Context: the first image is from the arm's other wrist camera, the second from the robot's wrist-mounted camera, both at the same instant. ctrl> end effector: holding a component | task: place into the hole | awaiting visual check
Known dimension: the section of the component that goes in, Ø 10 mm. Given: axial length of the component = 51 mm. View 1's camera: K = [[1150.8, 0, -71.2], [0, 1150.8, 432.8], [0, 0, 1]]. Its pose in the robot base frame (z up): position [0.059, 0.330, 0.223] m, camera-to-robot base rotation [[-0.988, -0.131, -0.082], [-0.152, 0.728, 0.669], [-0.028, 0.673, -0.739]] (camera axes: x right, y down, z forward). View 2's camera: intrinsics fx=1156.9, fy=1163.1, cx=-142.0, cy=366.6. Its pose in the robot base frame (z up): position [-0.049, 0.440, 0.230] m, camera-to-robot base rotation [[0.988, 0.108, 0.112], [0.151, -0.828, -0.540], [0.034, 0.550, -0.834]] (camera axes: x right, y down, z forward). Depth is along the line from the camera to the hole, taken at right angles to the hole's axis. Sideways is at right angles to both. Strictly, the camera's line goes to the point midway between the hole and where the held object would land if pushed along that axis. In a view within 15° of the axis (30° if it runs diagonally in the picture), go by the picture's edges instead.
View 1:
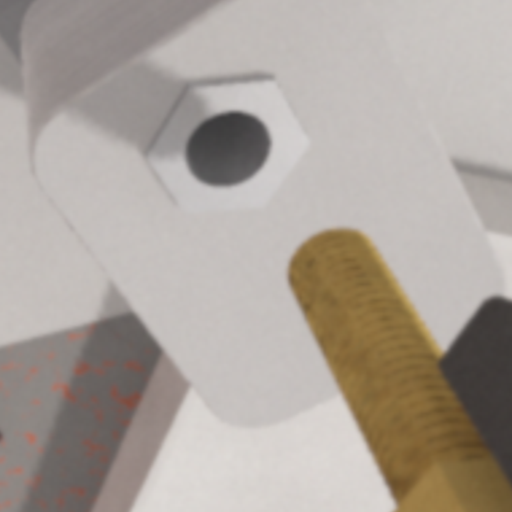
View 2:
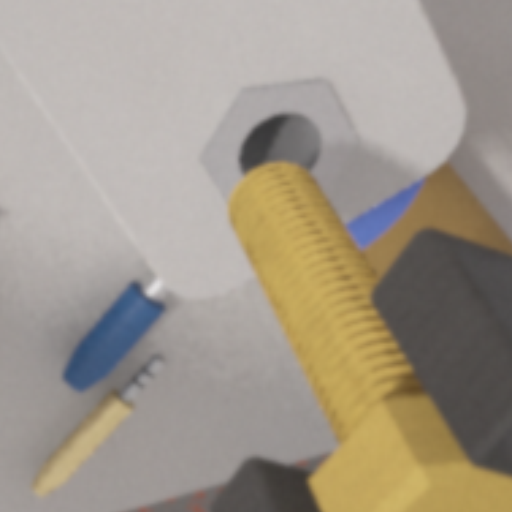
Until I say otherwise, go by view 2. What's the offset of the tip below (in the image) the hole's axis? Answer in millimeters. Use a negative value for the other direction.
-2.9
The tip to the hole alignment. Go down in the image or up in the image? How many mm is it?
Down, 2.9 mm
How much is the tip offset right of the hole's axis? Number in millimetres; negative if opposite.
-8.4
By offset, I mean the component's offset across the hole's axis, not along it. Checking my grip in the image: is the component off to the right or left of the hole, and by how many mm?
Left, 8.4 mm
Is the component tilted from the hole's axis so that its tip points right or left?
Right
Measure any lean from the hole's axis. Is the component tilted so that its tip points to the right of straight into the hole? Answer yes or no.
yes
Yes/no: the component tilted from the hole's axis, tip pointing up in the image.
Yes
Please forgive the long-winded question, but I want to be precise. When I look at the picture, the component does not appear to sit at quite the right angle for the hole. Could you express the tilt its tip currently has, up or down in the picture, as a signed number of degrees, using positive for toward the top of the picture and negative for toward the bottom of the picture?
+4°
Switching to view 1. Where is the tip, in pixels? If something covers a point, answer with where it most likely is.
(330, 265)
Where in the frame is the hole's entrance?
(227, 150)
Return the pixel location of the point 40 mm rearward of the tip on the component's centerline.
(467, 509)
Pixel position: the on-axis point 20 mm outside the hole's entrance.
(258, 241)
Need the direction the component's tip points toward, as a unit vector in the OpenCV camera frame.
[0.00, -0.61, 0.79]
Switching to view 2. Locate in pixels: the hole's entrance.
(280, 151)
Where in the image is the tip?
(271, 200)
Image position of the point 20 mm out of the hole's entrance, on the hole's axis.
(341, 224)
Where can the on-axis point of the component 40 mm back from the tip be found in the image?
(411, 448)
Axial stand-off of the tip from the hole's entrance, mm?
20.0 mm
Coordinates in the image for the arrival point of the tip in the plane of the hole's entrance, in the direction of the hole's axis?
(217, 130)
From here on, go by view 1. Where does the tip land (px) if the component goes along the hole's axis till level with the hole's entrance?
(293, 172)
